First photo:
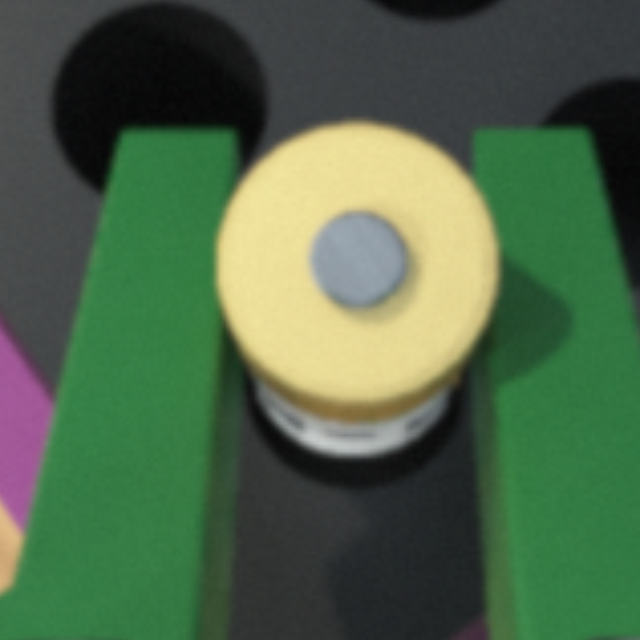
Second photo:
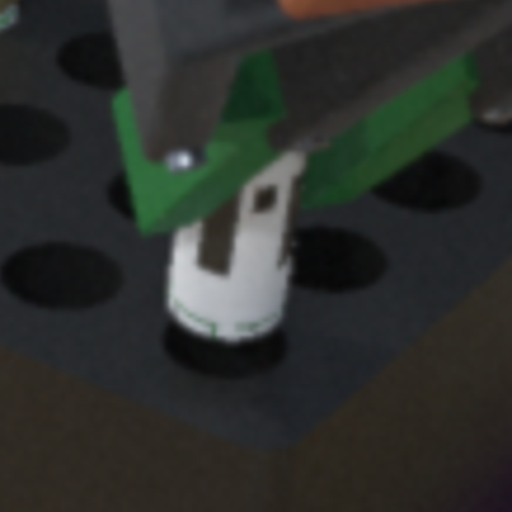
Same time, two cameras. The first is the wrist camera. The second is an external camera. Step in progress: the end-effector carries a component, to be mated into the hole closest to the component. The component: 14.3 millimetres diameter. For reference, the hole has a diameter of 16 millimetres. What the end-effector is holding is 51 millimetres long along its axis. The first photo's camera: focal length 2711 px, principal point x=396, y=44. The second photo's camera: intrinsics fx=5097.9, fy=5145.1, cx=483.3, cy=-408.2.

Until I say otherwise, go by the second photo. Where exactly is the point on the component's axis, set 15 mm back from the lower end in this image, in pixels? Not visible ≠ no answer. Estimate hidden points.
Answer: x=239, y=207
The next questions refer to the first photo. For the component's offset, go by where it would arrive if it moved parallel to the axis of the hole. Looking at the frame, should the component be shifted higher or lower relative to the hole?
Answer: Lower
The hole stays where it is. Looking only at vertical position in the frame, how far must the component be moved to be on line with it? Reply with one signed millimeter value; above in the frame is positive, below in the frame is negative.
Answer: -0.9 mm
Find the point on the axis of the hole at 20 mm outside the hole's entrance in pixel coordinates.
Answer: x=355, y=316
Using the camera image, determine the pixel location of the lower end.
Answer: x=354, y=350
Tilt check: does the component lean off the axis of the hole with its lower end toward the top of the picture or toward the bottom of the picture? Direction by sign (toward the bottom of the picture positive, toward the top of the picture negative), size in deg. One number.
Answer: -6
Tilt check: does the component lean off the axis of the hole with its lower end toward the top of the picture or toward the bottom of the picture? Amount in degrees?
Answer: up, 6°
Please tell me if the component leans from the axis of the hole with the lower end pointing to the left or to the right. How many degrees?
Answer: 0°
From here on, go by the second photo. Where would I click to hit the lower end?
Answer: x=225, y=303
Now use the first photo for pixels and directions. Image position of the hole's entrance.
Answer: x=355, y=377
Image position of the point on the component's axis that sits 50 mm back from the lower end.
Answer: x=358, y=261
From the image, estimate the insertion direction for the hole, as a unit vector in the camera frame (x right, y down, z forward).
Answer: [-0.01, 0.31, 0.95]
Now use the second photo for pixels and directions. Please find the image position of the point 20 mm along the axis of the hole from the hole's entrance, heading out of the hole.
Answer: x=237, y=204
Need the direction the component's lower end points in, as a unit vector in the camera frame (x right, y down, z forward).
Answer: [-0.15, 0.85, 0.50]
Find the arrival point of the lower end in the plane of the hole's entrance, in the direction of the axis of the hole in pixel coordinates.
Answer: x=222, y=339
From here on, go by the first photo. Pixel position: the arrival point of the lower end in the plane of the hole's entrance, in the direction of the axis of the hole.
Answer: x=354, y=364
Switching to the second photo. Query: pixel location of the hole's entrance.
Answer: x=225, y=342
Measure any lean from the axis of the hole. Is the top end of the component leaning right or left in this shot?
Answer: Right.
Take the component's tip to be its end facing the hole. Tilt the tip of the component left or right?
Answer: Right
